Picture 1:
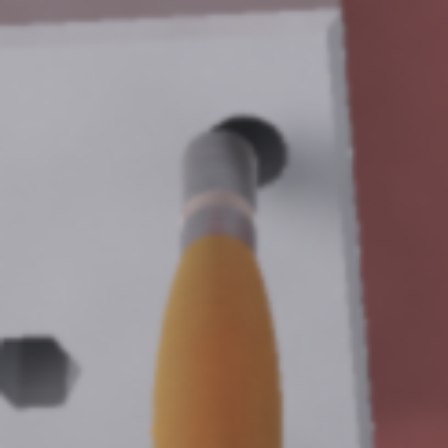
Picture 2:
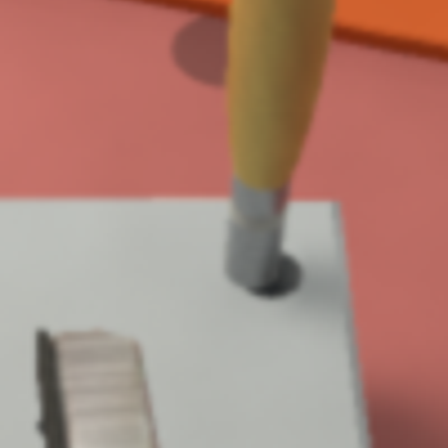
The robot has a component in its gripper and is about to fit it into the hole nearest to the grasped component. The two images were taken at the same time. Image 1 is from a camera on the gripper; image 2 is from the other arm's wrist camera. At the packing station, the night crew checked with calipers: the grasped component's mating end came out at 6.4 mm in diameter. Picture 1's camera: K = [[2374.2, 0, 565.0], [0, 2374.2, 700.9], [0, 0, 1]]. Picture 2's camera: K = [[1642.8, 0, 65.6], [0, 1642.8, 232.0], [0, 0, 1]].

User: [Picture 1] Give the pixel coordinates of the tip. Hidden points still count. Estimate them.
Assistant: (219, 161)
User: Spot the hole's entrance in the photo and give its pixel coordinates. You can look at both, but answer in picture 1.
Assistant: (245, 154)
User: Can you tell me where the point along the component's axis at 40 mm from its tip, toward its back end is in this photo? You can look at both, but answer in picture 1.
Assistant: (217, 438)
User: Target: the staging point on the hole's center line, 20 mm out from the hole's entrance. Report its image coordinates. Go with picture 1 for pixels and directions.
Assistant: (245, 277)
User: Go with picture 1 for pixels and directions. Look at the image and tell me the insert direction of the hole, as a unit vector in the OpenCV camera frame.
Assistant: [-0.10, -0.67, 0.74]
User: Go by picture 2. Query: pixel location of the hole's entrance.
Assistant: (269, 273)
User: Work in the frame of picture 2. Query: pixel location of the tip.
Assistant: (250, 268)
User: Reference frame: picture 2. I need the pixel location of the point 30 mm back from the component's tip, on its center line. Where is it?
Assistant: (274, 78)
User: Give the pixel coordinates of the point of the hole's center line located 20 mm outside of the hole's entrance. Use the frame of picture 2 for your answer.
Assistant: (286, 151)
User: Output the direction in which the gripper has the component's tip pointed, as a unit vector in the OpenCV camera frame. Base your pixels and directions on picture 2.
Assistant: [0.01, 0.64, 0.77]
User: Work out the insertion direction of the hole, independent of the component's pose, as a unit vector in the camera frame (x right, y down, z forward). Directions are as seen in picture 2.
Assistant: [0.01, 0.65, 0.76]
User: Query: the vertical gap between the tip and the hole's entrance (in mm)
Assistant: 0.9 mm
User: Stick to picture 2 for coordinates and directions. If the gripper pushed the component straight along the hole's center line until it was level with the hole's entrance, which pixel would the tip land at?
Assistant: (250, 273)
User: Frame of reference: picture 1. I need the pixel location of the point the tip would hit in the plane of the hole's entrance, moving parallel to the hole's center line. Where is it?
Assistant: (219, 155)
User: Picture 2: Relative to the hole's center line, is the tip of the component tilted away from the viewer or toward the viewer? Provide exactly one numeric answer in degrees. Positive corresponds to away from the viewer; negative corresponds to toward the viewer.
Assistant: 1
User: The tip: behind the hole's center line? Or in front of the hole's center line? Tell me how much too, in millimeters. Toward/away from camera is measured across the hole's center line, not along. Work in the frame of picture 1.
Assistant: behind, 0.3 mm
